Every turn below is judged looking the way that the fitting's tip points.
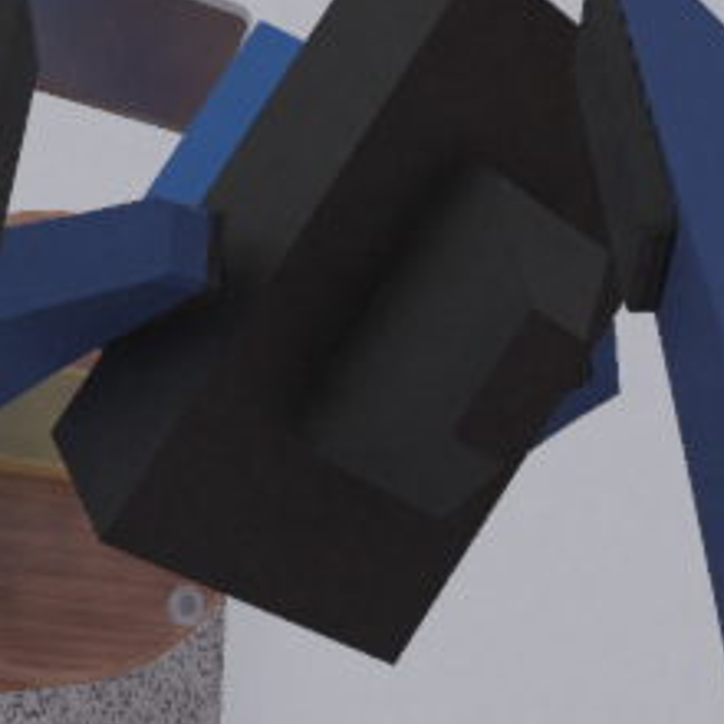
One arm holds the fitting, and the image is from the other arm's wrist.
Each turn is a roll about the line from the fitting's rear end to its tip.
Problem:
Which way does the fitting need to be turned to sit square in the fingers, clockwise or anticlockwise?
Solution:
Clockwise
